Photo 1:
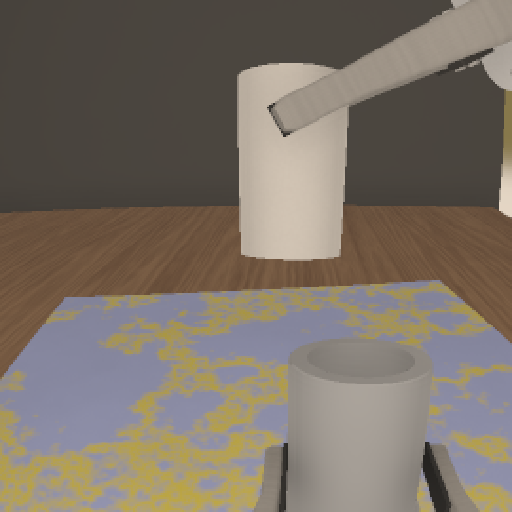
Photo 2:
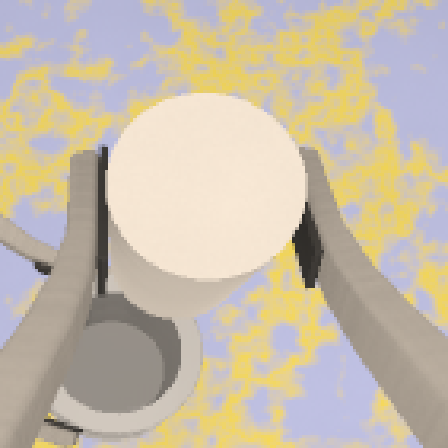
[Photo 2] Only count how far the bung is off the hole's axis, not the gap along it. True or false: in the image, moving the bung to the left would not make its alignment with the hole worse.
True
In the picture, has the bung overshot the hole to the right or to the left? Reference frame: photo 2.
It has overshot to the right.
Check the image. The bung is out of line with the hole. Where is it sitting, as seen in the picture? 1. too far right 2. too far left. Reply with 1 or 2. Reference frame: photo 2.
1
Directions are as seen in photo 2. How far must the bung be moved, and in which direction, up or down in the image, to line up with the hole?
15 mm down
